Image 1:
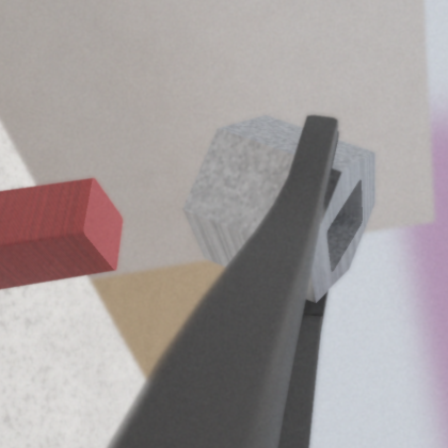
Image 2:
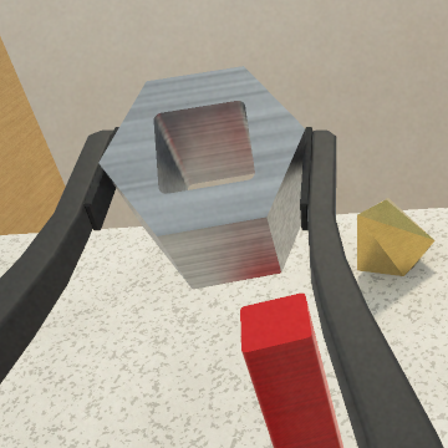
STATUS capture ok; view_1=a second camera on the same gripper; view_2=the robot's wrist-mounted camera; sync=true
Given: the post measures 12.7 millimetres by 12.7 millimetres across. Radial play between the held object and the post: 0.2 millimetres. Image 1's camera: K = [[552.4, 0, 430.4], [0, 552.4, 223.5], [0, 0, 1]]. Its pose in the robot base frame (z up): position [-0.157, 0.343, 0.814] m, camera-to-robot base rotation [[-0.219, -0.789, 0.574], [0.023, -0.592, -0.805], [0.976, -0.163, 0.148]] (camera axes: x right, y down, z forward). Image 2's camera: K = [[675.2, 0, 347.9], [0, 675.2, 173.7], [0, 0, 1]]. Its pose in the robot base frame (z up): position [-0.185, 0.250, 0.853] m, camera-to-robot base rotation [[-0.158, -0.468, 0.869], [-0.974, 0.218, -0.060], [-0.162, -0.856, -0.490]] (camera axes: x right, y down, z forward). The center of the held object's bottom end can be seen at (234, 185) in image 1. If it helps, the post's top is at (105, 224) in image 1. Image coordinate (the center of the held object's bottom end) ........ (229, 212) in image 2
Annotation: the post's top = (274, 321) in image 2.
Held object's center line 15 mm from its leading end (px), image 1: (307, 212)
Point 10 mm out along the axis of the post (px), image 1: (163, 215)
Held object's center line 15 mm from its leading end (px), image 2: (213, 171)
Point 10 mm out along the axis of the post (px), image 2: (262, 278)
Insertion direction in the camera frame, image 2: [0.16, 0.86, 0.49]
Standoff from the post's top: 23.3 mm
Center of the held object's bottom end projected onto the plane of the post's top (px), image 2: (260, 315)
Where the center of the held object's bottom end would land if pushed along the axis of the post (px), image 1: (100, 205)
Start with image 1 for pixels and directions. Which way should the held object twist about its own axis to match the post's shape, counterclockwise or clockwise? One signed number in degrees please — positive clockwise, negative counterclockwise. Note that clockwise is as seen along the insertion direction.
-1
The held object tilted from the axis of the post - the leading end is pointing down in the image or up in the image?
Up
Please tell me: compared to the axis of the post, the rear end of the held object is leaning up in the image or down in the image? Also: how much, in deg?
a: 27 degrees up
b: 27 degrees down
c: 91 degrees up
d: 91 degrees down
b
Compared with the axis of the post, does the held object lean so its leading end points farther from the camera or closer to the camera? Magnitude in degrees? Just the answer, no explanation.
22 degrees farther
